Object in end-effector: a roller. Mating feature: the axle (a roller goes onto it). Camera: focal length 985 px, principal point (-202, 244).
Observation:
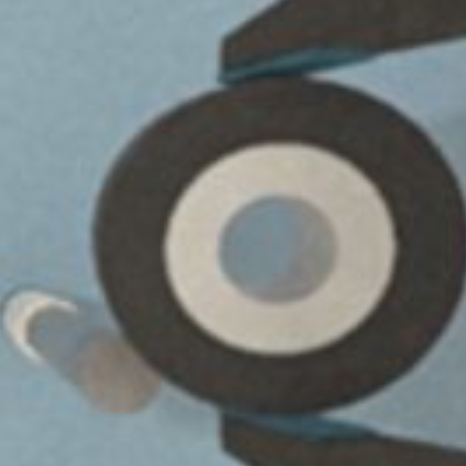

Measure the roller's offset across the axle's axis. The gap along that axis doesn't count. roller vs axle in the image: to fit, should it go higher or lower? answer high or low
low
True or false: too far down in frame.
False
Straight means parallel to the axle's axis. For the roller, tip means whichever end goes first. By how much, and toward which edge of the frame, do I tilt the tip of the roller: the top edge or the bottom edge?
5° toward the bottom edge
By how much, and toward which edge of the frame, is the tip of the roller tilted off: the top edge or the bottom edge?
5° toward the top edge
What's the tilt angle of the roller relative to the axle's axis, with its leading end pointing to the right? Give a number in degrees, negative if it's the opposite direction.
7
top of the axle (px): (120, 375)
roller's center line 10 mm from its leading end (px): (268, 246)
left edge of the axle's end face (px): (79, 374)
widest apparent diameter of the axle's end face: 84 px
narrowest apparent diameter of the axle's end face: 81 px
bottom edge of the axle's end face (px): (120, 415)
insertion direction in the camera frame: [0.11, 0.00, 0.99]
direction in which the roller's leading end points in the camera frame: [0.23, -0.10, 0.97]
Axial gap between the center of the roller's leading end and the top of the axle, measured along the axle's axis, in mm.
Hard to tell when looking along the axis: roughly 0 to 7 mm. A look from the side would help.
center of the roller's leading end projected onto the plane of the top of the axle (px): (237, 237)
